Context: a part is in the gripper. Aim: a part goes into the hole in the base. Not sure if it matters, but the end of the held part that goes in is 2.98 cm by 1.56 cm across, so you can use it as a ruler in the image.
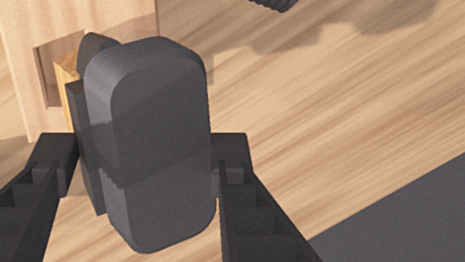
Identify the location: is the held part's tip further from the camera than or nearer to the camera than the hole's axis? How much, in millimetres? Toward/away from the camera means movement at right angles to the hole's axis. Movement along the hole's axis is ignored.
2.8 mm nearer
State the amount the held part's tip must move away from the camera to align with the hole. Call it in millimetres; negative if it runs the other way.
+2.8
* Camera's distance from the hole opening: 21.2 cm
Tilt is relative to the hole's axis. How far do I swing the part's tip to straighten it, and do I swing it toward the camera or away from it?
12°, toward the camera
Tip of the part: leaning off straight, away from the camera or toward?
Away
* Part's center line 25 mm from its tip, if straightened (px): [90, 135]
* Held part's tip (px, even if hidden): [82, 87]
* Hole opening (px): [67, 76]
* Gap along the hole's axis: 12.4 mm
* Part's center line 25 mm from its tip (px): [113, 114]
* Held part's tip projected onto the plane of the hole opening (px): [79, 67]
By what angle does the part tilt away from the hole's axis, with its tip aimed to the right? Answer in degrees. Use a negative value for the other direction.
-17
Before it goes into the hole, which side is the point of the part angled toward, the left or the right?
It's angled toward the left.
